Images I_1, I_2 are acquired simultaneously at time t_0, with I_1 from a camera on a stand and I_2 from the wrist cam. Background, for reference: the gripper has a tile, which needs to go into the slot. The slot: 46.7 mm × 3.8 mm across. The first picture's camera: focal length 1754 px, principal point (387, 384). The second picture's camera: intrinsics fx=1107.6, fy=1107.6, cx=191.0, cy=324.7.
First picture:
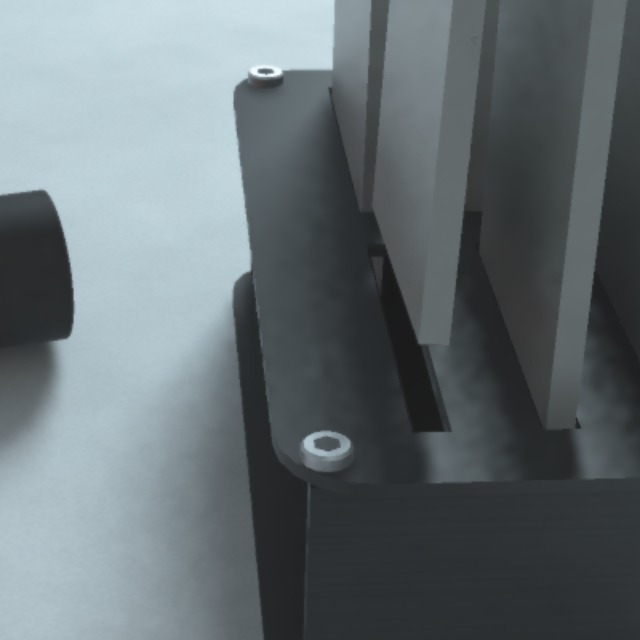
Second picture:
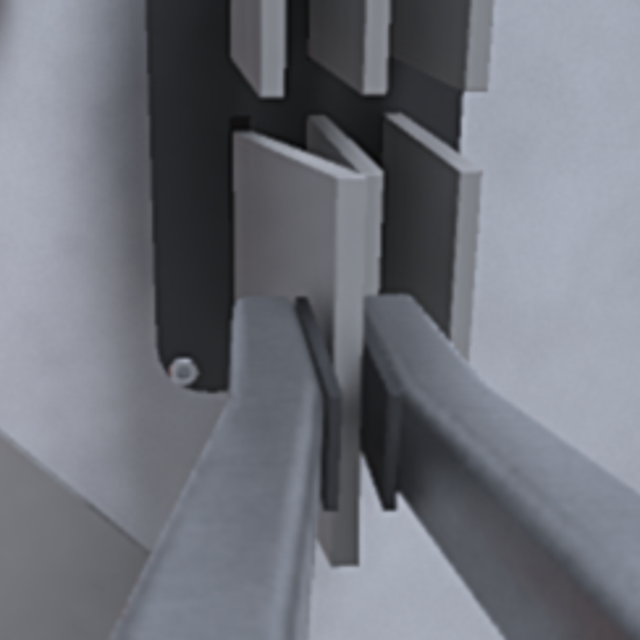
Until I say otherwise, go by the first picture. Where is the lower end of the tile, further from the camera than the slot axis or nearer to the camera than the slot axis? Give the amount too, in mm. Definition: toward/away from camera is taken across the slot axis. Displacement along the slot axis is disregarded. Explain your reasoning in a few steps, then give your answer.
The first picture: tip at (406, 270), slot at (405, 329)
The second picture: tip at (243, 254), slot at (241, 235)
Let g be the gap along the axis, d the offset away from the first picture's camera, and s the offset to the right in the first picture
s ≈ -0.2 mm
In the first picture it looks 7.1 mm out along the axis: 0.88 g + 0.48 d = 7.1
In the second picture it looks 3.5 mm out along the axis: 0.27 g - 0.86 d + 0.43 s = 3.5
Solving: g = 8.8 mm, d = -1.4 mm
=> 1.4 mm nearer

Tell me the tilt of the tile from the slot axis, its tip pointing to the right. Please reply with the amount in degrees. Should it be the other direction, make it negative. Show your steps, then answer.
Tip at (406, 270)
20 mm back along its center line: (422, 107)
If it were straight, that would be at (416, 113)
The difference has a component of 5.6 px to the right
At about 8.73 px/mm, that's 5.6 / 8.73 = 0.6 mm
Its tail end leans asin(0.6 / 20) = 2° that way, so its tip points to the left
=> -2

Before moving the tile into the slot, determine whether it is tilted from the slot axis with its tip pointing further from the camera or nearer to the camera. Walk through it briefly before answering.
If it were straight, the tile would be seen about 63° from end-on
It's seen about 70° from end-on
Its tail end leans 70 - 63 = 7° further from the camera, so its tip points nearer to the camera
=> Nearer

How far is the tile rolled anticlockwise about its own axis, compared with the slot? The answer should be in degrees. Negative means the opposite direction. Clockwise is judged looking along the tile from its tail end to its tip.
-1
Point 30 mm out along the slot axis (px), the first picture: (419, 99)
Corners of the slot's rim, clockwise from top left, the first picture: (368, 245), (397, 245), (448, 430), (414, 430)
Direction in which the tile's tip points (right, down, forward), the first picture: [-0.08, 0.91, 0.40]
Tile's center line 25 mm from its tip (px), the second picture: (262, 277)
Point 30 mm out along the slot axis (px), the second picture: (256, 279)
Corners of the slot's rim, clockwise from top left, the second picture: (231, 117), (251, 117), (251, 344), (232, 345)
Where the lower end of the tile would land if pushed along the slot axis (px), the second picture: (239, 242)
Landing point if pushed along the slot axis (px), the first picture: (402, 334)

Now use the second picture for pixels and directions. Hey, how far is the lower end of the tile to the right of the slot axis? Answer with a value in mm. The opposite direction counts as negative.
-0.8

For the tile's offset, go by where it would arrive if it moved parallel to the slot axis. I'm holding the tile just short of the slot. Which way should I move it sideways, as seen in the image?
Right.

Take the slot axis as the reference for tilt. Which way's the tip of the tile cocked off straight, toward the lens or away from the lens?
Away

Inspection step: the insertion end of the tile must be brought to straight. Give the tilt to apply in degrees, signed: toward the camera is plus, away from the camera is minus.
5°

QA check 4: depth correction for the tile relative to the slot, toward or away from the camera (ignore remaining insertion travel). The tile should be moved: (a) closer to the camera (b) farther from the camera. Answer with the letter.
a

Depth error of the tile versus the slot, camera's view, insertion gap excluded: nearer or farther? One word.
farther
